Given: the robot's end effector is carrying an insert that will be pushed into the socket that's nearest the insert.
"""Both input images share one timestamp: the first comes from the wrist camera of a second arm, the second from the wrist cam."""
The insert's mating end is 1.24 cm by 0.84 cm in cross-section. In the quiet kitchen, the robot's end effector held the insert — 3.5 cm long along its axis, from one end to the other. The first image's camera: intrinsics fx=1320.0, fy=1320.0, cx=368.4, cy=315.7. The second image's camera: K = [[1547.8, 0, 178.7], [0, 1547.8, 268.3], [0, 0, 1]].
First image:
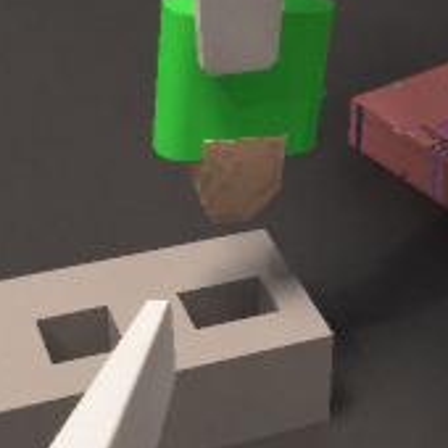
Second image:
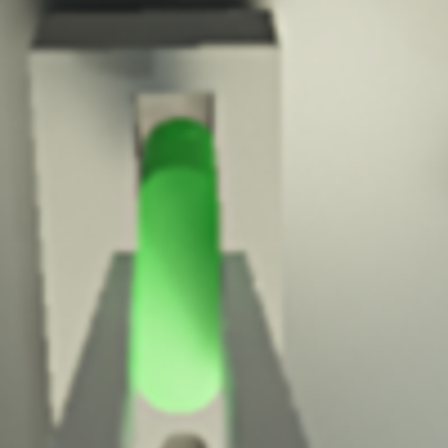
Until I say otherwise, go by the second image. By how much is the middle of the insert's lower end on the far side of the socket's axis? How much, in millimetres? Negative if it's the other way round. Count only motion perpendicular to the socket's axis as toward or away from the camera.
0
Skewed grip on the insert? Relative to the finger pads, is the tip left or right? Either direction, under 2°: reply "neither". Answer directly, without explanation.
neither
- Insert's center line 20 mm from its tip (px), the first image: (240, 98)
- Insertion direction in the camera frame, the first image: [-0.06, 0.79, 0.62]
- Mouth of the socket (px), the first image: (227, 302)
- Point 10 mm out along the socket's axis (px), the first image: (227, 251)
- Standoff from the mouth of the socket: 17 mm
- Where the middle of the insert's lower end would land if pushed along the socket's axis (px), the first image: (229, 304)
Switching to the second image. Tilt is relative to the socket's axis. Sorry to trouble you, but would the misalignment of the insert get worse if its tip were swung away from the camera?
Yes
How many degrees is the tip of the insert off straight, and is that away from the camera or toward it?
6°, away from the camera
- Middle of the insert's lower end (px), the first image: (227, 215)
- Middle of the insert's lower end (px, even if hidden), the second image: (179, 196)
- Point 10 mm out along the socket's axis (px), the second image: (174, 174)
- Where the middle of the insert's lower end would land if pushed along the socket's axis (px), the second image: (179, 147)
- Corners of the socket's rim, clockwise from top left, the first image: (176, 293), (258, 275), (280, 311), (195, 329)
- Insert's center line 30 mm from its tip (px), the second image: (179, 276)
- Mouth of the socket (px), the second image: (175, 146)
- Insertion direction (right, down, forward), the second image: [0.00, -0.40, 0.91]
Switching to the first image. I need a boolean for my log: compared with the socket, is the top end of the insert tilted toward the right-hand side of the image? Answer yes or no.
yes
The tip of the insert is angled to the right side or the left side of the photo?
It is angled to the left side.
